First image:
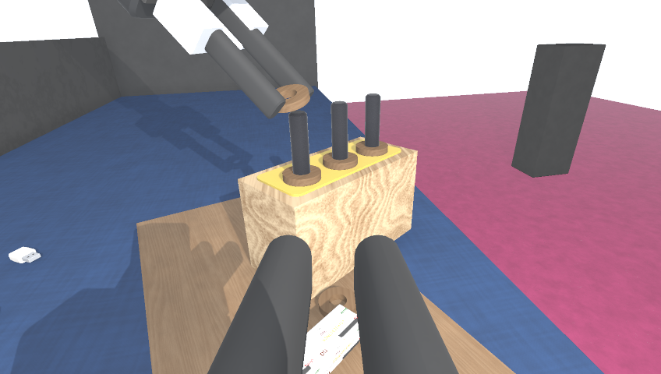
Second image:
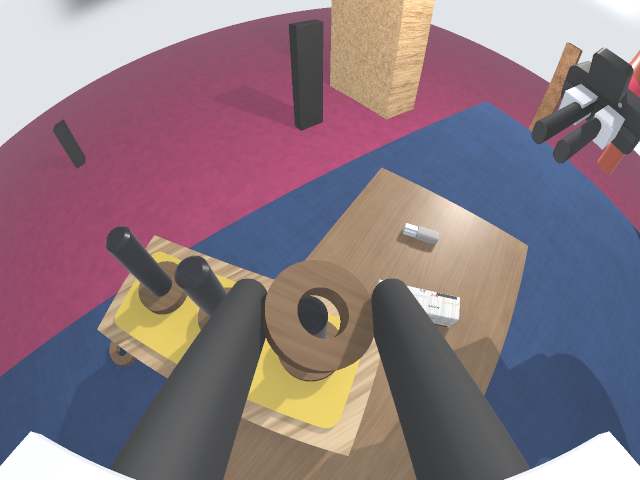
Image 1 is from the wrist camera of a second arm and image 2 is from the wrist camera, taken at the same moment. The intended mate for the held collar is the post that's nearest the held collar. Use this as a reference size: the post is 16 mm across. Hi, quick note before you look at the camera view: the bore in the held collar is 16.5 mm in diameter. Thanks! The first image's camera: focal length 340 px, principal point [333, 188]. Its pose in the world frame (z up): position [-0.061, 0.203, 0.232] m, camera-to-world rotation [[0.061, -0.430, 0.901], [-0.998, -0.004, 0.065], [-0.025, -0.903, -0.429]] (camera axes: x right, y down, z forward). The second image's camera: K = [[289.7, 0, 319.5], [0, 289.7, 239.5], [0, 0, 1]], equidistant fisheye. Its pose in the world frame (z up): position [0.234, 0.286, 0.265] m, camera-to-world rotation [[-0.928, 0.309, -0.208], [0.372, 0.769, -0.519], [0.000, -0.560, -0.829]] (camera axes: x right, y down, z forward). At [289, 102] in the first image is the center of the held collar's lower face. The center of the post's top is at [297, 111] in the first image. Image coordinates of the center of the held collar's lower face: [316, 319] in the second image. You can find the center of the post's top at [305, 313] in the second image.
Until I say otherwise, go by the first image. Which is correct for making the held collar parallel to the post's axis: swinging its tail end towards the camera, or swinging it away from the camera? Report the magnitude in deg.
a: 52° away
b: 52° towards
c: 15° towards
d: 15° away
d

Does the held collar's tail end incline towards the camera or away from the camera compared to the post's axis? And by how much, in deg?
15° towards

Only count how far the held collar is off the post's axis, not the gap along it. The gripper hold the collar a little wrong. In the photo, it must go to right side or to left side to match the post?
Right side

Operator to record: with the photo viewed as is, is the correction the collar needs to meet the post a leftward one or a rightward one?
Rightward
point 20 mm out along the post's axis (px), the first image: [295, 87]

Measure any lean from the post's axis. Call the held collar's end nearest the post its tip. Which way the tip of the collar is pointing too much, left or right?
It points too much to the right.
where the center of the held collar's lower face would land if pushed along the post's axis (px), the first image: [290, 112]

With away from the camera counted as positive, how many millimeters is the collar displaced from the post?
-0.7 mm

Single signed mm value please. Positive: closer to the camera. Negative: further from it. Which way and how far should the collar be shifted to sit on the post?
-0.7
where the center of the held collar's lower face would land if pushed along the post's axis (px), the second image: [316, 326]
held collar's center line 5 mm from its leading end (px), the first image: [287, 96]
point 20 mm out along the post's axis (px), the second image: [302, 290]
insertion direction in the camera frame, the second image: [0.00, 0.56, 0.83]
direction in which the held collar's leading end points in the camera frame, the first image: [0.17, 0.73, 0.66]
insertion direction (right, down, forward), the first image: [0.02, 0.90, 0.43]
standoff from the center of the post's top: 8.7 mm
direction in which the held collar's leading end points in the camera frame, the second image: [-0.32, 0.52, 0.79]

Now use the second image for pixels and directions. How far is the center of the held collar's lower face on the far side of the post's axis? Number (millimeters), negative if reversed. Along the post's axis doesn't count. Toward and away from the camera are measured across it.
-5.3

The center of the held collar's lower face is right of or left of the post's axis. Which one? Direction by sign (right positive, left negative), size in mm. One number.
3.5
